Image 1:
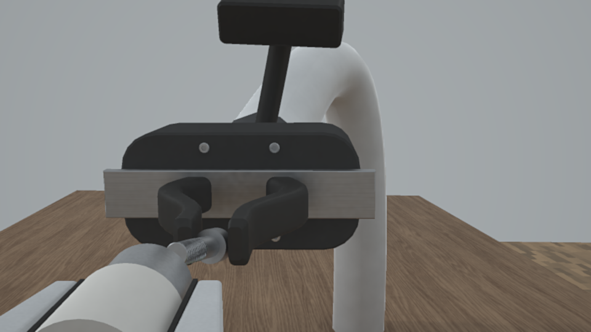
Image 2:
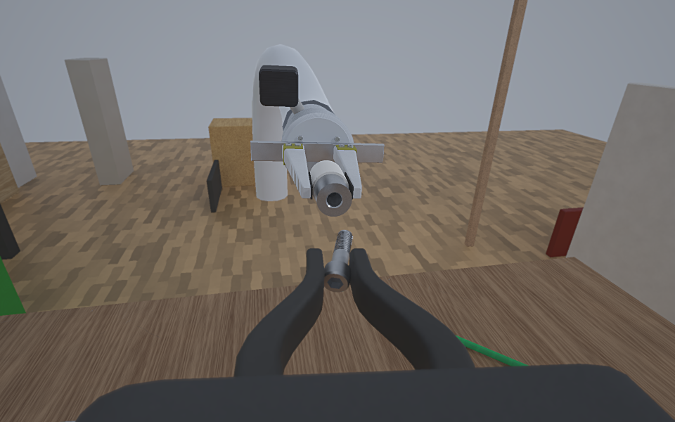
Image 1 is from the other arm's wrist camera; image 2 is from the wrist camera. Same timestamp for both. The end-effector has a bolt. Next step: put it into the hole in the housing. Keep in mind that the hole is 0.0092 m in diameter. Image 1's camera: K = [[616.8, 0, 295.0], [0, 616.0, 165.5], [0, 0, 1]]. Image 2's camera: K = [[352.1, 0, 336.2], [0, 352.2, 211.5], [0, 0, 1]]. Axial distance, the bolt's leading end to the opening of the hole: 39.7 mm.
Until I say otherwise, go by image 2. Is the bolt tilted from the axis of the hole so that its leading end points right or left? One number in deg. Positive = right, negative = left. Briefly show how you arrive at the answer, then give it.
Leading end at [345, 235]
30 mm back along its center line: [336, 276]
If it were straight, that would be at [355, 266]
The difference has a component of 21.5 px left
At about 2.3 px/mm, that's 21.5 / 2.3 = 9.3 mm
Its tail end leans asin(9.3 / 30) = 18° that way, so its leading end points right
Final answer: 18

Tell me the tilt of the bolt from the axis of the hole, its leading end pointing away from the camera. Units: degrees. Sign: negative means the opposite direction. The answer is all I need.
-5

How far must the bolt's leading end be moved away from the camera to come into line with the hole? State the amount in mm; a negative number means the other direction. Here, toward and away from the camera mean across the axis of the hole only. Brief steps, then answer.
Image 2: leading end at [345, 235], hole at [334, 200]
Image 1: leading end at [176, 254], hole at [148, 286]
Let g be the gap along the axis, d the offset away from image 2's camera, and s the offset to the right in image 2
s ≈ -0.9 mm
In image 2 it looks 18.9 mm out along the axis: 0.37 g + 0.93 d + 0.01 s = 18.9
In image 1 it looks 12.2 mm out along the axis: 0.4 g - 0.89 d - 0.2 s = 12.2
Solving: g = 39.9 mm, d = 4.4 mm
Final answer: -4.4
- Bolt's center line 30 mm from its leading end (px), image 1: [212, 245]
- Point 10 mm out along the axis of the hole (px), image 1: [157, 272]
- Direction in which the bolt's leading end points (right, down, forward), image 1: [-0.26, -0.03, -0.97]
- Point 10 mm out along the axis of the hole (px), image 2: [336, 206]
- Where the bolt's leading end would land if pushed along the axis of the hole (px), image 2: [335, 207]
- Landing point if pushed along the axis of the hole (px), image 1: [146, 302]

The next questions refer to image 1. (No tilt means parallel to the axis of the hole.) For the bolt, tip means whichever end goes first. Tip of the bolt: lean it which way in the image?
Right

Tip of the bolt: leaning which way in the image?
Left
